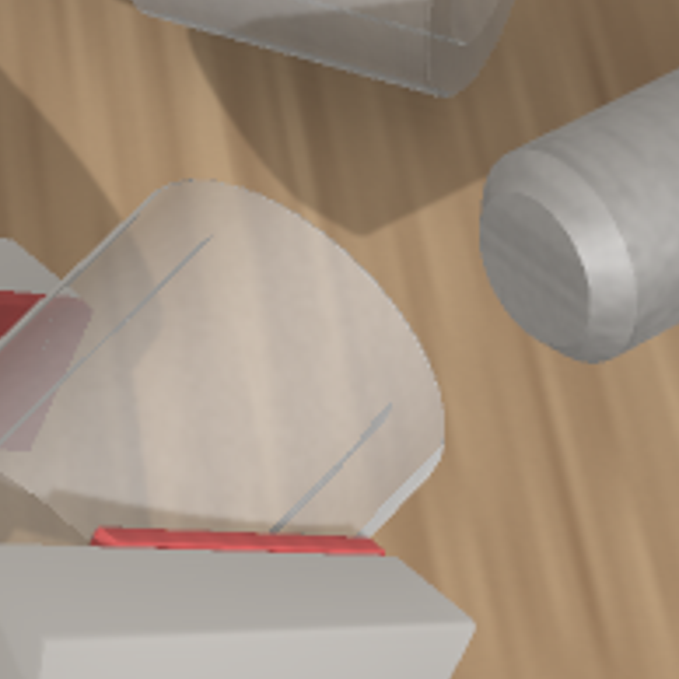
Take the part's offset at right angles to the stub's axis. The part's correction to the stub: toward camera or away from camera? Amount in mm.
Away from camera, 4 mm.

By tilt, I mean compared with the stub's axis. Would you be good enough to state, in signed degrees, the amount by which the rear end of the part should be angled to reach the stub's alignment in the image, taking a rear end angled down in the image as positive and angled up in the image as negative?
-16°

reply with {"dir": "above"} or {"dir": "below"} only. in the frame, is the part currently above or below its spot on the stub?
{"dir": "above"}

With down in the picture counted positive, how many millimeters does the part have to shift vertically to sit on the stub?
3 mm

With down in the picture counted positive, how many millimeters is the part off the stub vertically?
-3 mm
